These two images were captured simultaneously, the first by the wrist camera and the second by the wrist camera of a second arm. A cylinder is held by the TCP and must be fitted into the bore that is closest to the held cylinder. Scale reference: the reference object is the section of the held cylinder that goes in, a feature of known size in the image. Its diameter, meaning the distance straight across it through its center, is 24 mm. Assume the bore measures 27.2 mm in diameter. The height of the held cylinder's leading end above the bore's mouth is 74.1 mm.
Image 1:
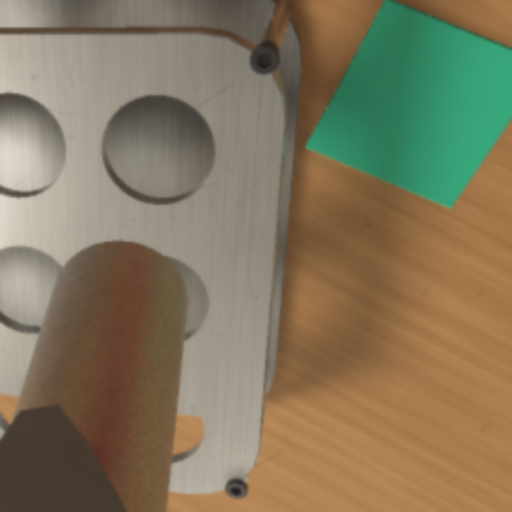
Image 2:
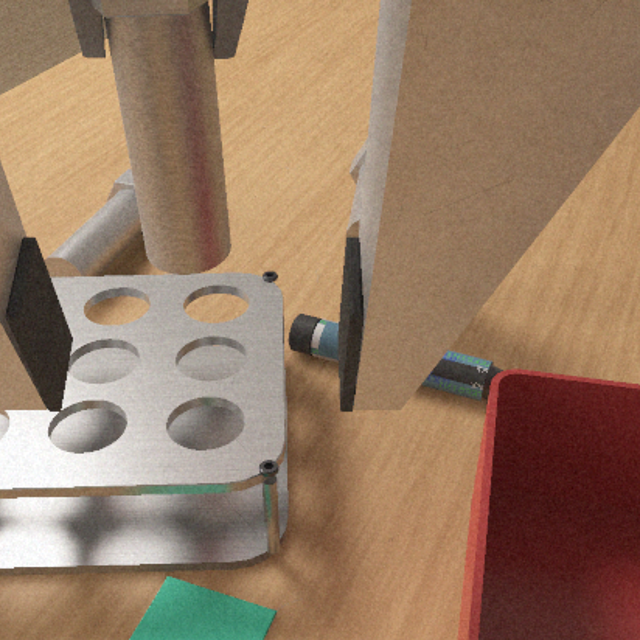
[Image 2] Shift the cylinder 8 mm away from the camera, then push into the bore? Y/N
No. Tilt the cylinder's rear end 7 degrees away from the camera, pivoting on its leading end. Then make that move, and slide it straight in.
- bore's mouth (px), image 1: [157, 151]
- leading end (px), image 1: [119, 301]
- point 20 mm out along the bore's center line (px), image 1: [140, 186]
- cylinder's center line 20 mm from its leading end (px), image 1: [106, 363]
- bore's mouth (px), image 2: [205, 422]
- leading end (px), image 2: [188, 247]
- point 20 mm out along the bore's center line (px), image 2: [200, 377]
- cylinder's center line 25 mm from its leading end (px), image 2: [178, 171]
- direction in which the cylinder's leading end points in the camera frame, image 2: [0.02, 0.69, 0.72]
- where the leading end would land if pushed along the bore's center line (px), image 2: [209, 437]
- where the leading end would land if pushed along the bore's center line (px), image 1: [189, 144]
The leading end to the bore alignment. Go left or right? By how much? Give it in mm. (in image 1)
left, 6 mm
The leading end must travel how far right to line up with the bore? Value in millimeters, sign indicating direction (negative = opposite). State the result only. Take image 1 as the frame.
-6
